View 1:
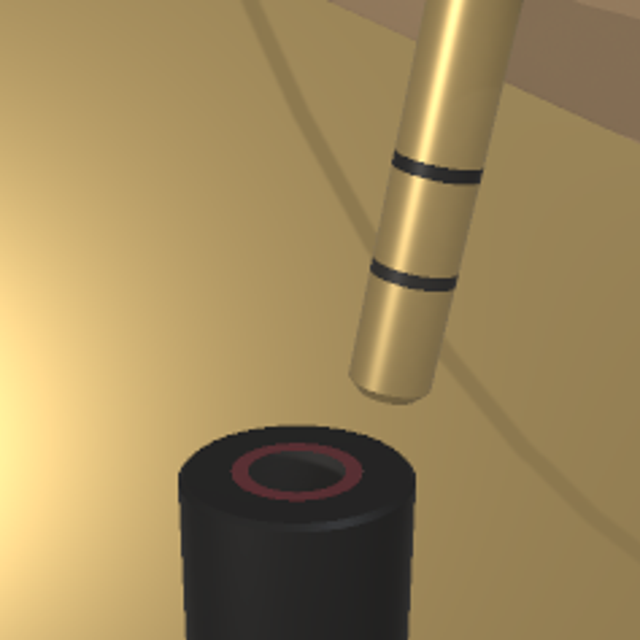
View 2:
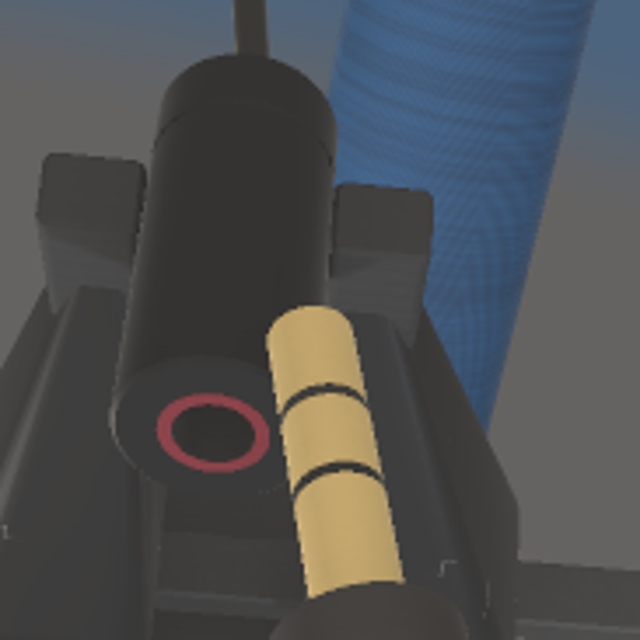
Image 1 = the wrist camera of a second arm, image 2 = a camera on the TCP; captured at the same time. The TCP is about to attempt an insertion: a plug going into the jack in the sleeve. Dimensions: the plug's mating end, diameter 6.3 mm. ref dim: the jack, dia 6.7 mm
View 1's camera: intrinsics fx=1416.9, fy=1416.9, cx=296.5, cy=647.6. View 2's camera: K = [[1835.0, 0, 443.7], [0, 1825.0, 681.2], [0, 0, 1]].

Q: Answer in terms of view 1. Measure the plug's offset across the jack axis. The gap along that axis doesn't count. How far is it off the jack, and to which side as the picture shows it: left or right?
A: 6 mm to the right
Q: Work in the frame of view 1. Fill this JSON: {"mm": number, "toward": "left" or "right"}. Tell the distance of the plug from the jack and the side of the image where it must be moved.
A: {"mm": 6, "toward": "left"}
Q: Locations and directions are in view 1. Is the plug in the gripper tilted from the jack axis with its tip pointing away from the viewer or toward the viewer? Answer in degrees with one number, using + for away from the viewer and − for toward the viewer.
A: -2
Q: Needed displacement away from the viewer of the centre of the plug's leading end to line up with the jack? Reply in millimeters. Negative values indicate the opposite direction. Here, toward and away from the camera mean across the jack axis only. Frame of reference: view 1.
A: -13
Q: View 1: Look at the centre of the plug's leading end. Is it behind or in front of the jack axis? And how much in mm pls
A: behind, 13 mm
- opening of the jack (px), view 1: (297, 471)
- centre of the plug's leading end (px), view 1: (387, 393)
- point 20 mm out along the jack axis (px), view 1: (297, 171)
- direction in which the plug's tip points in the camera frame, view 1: [-0.18, 0.85, 0.50]
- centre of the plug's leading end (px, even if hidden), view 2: (308, 330)
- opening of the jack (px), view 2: (213, 433)
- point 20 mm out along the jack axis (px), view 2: (190, 633)
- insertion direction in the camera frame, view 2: [0.01, -0.81, 0.58]
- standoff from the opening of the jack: 0 mm
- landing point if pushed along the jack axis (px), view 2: (309, 325)
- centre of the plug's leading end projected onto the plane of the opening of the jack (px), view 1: (387, 399)
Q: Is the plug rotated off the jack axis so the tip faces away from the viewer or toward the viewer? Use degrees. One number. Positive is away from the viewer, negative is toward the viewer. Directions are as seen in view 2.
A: 2
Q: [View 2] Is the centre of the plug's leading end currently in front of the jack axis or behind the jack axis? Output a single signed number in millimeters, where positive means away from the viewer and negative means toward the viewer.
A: -13
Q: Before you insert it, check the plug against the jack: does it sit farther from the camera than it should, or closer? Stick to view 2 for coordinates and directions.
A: Closer
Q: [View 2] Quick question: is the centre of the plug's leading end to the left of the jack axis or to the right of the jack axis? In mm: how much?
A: right, 6 mm
